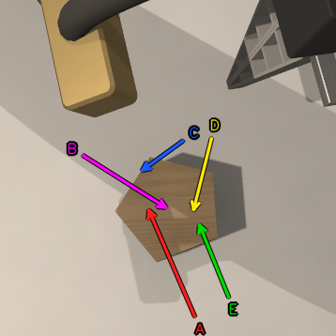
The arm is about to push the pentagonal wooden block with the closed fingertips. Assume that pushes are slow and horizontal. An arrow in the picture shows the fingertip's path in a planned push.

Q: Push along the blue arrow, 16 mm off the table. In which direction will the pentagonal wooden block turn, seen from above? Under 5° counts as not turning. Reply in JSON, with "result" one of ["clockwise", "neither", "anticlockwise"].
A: {"result": "anticlockwise"}
